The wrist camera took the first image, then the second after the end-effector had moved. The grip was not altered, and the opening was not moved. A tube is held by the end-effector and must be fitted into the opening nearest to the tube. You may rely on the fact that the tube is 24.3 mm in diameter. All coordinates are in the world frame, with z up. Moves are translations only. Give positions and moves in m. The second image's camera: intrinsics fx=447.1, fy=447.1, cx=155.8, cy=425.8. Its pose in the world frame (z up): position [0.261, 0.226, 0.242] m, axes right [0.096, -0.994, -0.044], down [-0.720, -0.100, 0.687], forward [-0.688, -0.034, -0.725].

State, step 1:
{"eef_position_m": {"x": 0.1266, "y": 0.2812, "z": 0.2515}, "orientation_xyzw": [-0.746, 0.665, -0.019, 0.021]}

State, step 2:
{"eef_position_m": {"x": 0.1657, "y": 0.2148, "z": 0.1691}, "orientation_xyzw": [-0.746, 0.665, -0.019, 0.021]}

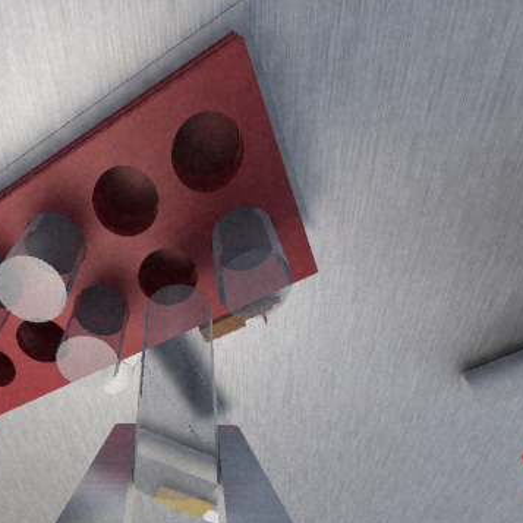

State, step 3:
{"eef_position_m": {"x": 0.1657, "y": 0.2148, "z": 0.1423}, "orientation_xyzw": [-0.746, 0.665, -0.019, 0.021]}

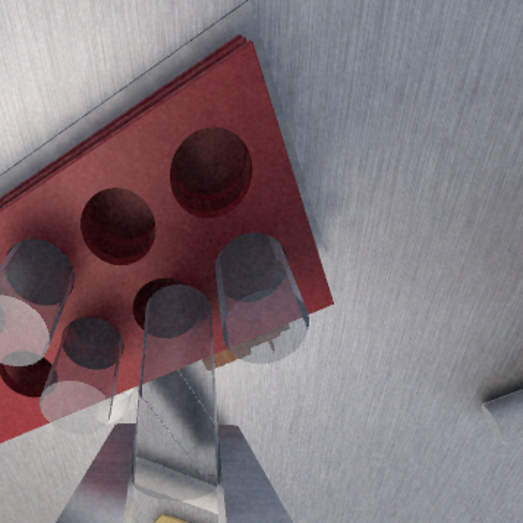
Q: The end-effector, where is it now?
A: {"x": 0.1657, "y": 0.2148, "z": 0.1423}
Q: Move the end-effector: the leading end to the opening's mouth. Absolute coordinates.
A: {"x": 0.1638, "y": 0.2194, "z": 0.1392}
